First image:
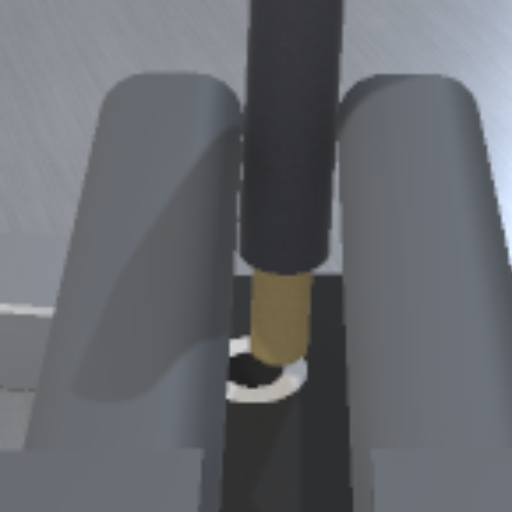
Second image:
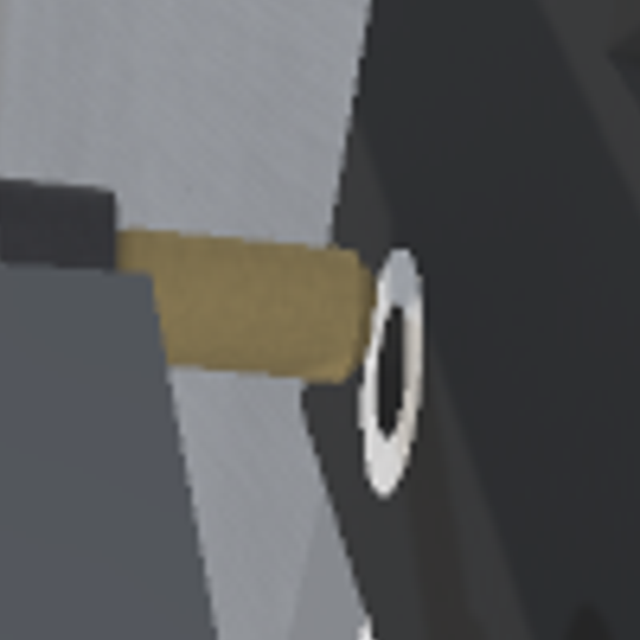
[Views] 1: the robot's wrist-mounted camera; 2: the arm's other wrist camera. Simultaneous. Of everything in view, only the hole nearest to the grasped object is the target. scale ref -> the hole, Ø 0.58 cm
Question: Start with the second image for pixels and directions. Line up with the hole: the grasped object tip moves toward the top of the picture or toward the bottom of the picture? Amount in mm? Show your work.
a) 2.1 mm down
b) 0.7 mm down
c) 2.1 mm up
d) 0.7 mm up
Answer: Tip at (364, 317), hole at (392, 371)
Gap along the axis ≈ 1.5 mm
Pushed straight in, it lands at (401, 320)
Its miss has a component of 51.3 px toward the top of the picture
Scale that way ≈ 24.3 px/mm
Offset = 51.3 / 24.3 = 2.1 mm
Answer: a

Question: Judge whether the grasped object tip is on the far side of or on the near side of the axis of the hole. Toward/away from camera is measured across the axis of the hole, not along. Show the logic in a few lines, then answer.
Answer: The second image: tip at (364, 317), hole at (392, 371)
The first image: tip at (278, 354), hole at (252, 369)
Let g be the gap along the axis, d the offset away from the second image's camera, and s the offset downward in the second image
s ≈ -2.1 mm
In the second image it looks 1.3 mm out along the axis: 0.98 g + 0.22 d = 1.3
In the first image it looks 2.3 mm across the axis (right is positive): -0.48 d - 0.88 s = 2.3
Solving: g = 1.5 mm, d = -0.9 mm
Answer: near side
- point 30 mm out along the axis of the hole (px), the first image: (260, 75)
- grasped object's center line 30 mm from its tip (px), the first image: (293, 60)
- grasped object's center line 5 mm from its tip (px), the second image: (244, 306)
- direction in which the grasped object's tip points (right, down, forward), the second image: [0.99, 0.10, 0.08]
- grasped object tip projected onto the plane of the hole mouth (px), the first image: (277, 369)

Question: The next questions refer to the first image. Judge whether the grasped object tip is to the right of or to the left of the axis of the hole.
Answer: right

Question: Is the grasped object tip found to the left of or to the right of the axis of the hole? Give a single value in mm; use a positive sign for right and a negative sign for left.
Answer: 2.3

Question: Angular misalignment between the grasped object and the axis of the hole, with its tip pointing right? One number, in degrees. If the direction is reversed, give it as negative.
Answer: -1
